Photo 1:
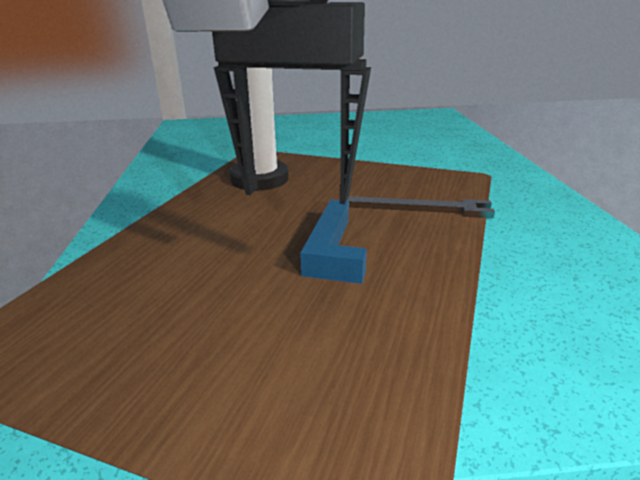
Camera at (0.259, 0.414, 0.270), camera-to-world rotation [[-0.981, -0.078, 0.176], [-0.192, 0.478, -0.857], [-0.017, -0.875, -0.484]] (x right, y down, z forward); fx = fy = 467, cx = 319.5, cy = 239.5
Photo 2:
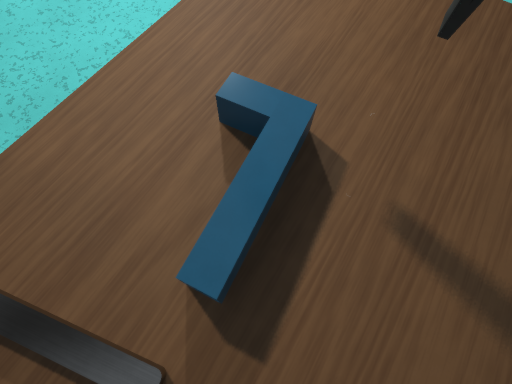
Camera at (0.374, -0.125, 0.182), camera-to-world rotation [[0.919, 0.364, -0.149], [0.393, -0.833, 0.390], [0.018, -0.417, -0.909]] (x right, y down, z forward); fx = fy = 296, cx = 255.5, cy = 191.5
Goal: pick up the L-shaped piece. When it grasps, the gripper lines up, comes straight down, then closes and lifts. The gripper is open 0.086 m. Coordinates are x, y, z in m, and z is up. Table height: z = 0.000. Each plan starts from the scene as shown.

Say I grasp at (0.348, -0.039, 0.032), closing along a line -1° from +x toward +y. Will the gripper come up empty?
Yes

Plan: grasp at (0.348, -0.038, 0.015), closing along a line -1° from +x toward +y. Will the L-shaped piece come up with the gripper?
Yes

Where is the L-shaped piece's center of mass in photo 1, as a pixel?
(331, 241)
